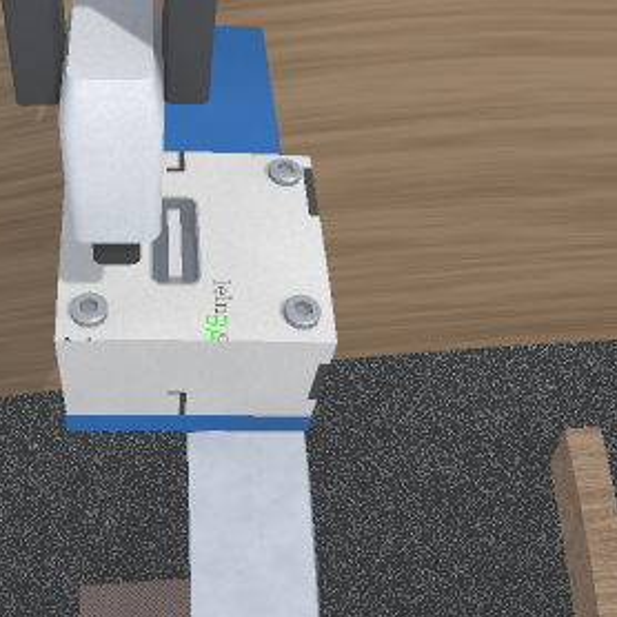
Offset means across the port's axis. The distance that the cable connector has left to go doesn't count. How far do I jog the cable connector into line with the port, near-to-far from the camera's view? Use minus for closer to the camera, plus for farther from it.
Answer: +8 mm
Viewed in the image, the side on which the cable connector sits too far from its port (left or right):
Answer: Left
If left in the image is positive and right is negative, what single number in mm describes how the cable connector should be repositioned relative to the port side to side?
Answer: -9 mm
